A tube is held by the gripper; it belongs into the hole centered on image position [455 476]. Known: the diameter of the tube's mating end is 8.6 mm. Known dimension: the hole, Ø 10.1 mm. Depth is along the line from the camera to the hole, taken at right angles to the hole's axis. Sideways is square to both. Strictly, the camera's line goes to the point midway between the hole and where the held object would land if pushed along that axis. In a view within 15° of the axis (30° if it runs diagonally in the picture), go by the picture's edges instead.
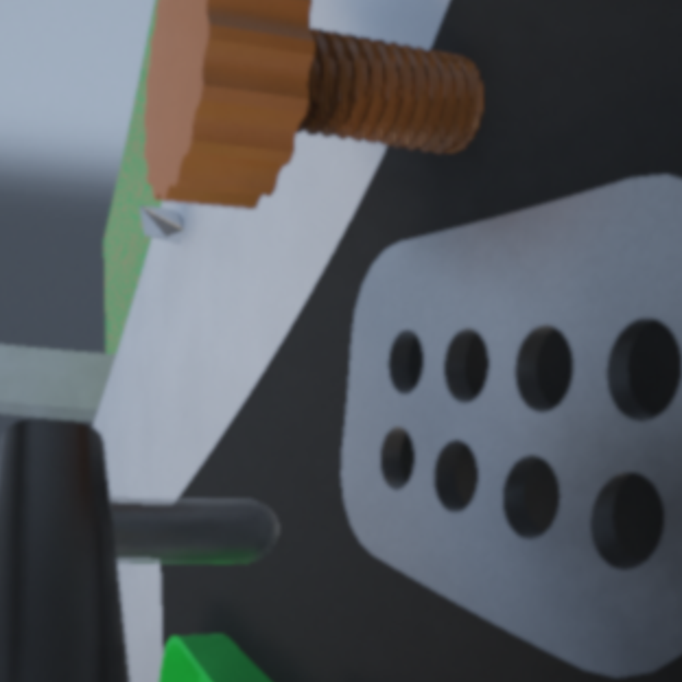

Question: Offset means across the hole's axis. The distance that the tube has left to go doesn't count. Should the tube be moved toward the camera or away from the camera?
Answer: toward the camera

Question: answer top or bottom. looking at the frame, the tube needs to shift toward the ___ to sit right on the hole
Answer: top

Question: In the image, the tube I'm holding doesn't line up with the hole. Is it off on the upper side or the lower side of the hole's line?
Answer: lower

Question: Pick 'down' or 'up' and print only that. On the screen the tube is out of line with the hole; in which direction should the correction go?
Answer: up

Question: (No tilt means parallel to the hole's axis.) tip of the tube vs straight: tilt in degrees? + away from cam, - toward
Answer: -3°

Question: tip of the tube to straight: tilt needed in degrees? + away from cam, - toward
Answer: +3°
